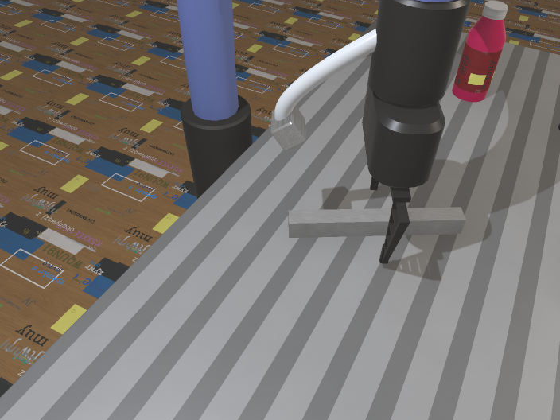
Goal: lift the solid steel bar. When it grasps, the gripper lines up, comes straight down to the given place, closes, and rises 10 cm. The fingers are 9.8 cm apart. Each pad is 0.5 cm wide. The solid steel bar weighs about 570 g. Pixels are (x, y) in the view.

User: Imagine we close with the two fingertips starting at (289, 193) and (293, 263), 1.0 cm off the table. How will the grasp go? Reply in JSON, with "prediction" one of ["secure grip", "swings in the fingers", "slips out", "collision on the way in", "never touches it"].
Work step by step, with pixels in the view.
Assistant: Way in: clear.
The fingers overlap it by 1.1 cm from their tips.
Width at the pads: 1.8 cm
Once gripped, the pads press on it head-on.
Weight: about 570 g
Center of mass: (376, 222), 8.8 cm horizontally from the middle of where it's gripped
That's more twist than the pads can resist.
Answer: {"prediction": "swings in the fingers"}
